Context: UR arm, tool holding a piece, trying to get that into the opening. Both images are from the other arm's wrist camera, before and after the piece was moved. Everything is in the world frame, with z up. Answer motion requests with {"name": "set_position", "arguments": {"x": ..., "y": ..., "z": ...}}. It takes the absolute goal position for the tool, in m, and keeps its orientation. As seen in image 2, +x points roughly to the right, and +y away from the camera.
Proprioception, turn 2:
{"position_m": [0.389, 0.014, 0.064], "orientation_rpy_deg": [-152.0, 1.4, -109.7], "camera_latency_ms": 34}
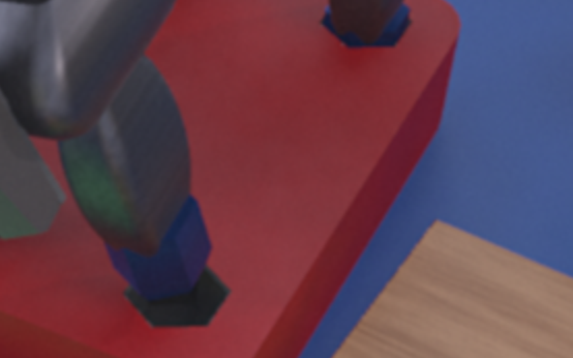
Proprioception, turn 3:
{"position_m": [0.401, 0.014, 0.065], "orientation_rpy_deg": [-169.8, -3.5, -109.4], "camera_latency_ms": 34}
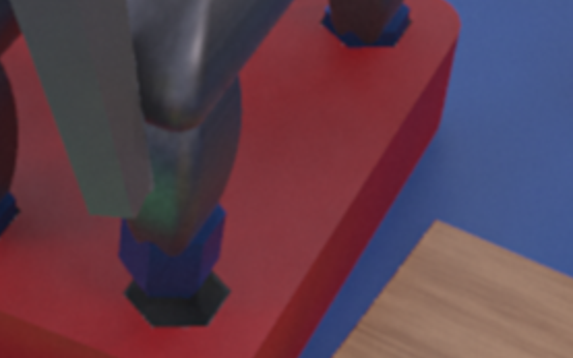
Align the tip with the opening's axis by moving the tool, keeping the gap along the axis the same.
{"name": "set_position", "arguments": {"x": 0.403, "y": 0.013, "z": 0.065}}
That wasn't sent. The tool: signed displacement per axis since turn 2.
[0.012, 0.000, 0.001]
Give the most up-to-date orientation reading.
[-169.8, -3.5, -109.4]
